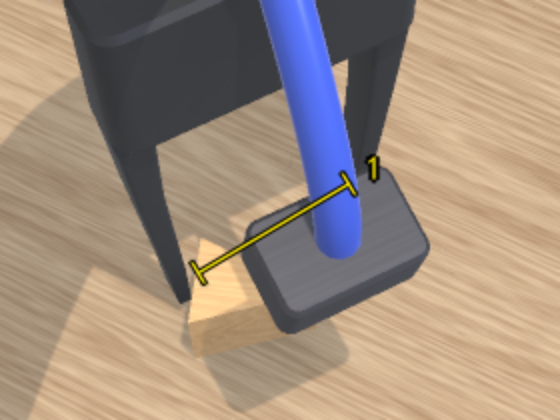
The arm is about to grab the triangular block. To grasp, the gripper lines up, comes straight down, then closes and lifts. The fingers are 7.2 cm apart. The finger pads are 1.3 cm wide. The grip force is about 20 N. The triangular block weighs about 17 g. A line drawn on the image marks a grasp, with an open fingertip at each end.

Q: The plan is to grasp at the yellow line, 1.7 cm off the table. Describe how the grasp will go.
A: A finger hits the triangular block on the way in.
